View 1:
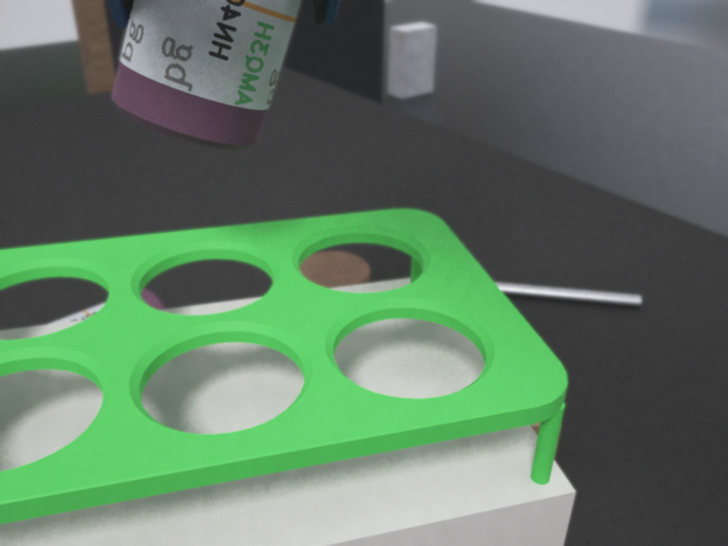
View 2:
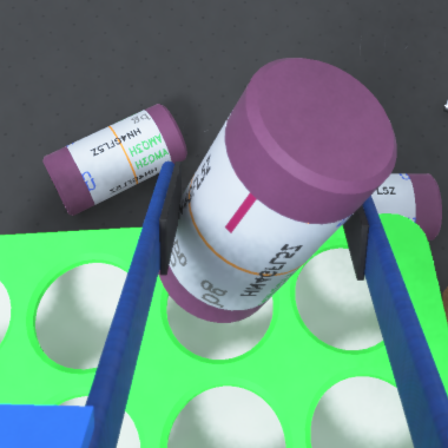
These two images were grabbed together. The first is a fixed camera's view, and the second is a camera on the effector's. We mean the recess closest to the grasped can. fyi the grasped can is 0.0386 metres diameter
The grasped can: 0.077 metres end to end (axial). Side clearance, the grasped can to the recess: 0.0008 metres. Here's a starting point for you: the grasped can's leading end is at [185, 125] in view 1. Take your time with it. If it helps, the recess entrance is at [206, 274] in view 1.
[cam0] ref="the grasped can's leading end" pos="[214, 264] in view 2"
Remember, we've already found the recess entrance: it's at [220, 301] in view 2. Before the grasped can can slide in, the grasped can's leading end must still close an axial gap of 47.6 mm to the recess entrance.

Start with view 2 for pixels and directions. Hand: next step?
Tilt the grasped can's back end 21° left and 5° closer to the camera, pivoting on its leading end. Move the grasped can 1.3 mm right and 3.0 mm farther from the camera. Then guide it straight in.
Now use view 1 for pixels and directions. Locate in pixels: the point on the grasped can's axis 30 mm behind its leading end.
[216, 11]
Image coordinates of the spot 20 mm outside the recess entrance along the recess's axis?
[199, 214]
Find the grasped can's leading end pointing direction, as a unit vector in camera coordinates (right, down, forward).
[-0.34, 0.89, 0.31]
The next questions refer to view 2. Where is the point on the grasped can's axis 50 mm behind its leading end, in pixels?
[279, 179]
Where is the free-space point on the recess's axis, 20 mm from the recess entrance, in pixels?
[219, 283]
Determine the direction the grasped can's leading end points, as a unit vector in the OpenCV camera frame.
[-0.38, 0.61, 0.70]
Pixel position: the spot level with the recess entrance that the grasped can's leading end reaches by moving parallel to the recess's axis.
[216, 310]
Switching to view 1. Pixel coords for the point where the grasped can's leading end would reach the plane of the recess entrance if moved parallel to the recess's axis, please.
[202, 280]
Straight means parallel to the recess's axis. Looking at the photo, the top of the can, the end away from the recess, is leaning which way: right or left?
right
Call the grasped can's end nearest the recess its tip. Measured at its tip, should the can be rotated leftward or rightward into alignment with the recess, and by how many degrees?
Rightward, 21°
